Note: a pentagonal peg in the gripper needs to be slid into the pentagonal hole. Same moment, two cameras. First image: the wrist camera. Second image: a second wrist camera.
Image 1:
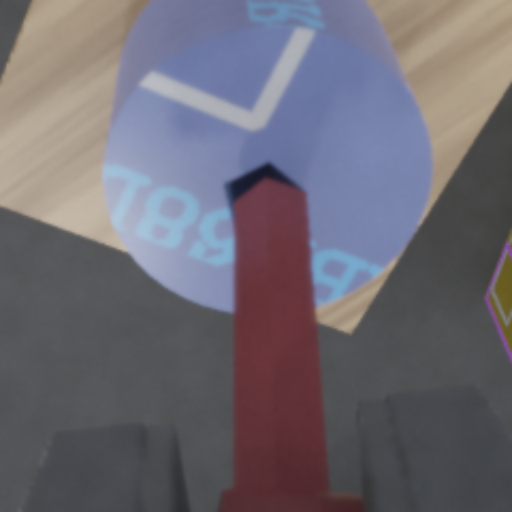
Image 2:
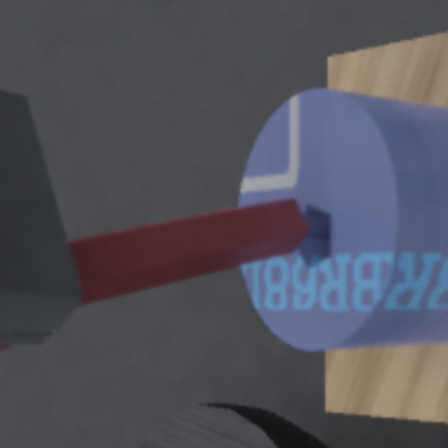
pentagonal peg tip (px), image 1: (272,206)
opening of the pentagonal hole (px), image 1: (262,199)
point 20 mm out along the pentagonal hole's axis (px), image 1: (278,329)
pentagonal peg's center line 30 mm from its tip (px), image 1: (284,504)
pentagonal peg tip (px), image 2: (288,222)
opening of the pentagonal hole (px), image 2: (313,236)
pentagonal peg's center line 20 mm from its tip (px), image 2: (130,257)
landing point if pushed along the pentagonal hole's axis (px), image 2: (313,224)
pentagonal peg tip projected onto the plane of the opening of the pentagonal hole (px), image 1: (269,187)
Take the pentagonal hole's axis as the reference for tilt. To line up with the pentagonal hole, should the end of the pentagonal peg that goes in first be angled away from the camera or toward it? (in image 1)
away
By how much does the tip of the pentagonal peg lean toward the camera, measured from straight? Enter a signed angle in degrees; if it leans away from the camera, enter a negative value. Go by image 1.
13°
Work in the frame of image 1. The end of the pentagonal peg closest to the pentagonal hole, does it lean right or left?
It leans right.
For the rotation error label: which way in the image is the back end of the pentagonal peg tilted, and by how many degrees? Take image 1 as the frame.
Left, 4°
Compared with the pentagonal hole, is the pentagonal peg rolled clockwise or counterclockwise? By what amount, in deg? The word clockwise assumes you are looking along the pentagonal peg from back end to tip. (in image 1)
counterclockwise, 18 deg
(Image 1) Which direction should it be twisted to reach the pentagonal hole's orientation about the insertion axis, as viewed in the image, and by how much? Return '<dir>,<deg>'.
clockwise,18
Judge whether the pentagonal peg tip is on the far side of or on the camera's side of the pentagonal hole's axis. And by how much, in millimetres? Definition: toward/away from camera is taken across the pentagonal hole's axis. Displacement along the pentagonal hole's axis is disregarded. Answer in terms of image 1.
camera's side, 1.2 mm
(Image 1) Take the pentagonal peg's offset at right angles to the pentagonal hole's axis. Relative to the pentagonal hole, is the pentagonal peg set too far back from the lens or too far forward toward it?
Too far forward toward the lens, 1.2 mm.
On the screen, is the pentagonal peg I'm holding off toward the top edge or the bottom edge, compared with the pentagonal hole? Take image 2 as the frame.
top
